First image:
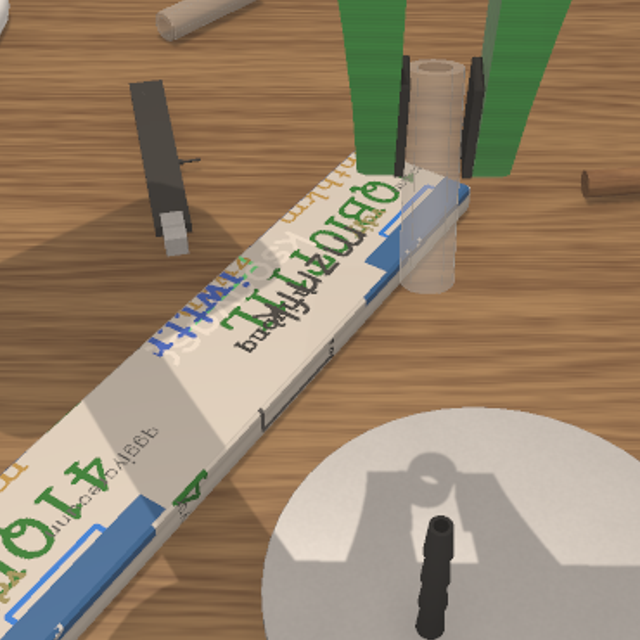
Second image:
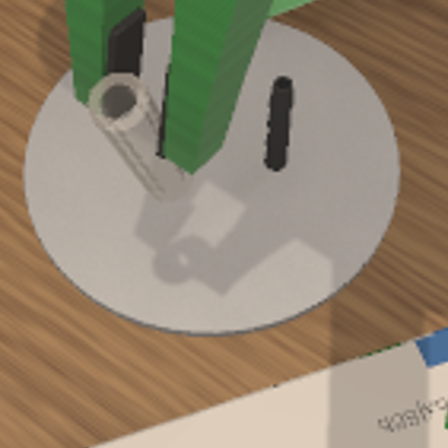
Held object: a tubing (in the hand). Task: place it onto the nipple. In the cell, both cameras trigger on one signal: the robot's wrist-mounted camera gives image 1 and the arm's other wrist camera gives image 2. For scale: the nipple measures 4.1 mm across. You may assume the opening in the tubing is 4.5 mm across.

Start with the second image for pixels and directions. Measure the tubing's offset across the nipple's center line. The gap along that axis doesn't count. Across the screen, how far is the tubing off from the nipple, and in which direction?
17 mm to the left
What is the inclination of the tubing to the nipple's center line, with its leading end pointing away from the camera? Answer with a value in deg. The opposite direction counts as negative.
13
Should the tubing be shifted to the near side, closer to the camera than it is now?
No
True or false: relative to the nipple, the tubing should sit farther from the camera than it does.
True
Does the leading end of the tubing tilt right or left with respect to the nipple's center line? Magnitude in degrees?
9° right
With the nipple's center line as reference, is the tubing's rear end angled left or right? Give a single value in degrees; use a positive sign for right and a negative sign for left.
-9
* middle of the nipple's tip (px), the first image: [441, 525]
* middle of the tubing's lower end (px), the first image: [426, 283]
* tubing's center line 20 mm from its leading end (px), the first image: [432, 145]
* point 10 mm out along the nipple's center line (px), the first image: [446, 476]
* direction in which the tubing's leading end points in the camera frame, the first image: [-0.01, 0.89, 0.45]
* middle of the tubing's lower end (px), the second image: [168, 177]
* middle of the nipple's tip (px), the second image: [282, 84]
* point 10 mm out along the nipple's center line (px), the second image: [286, 46]
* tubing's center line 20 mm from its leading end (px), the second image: [137, 131]
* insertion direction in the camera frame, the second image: [0.12, 0.45, 0.89]
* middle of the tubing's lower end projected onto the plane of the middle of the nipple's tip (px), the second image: [171, 221]
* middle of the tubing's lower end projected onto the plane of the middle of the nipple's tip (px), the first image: [421, 350]
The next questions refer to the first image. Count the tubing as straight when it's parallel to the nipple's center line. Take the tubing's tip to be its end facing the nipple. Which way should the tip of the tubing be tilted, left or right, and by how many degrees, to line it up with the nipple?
Left, 2 degrees
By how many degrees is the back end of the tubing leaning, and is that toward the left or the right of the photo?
2°, toward the left.
